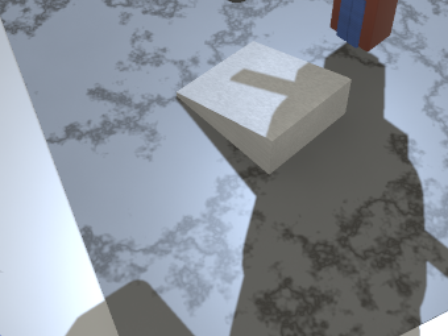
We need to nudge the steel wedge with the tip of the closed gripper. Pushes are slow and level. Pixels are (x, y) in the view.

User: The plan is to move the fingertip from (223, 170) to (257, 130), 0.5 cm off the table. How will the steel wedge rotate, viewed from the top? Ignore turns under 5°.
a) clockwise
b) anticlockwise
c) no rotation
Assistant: c
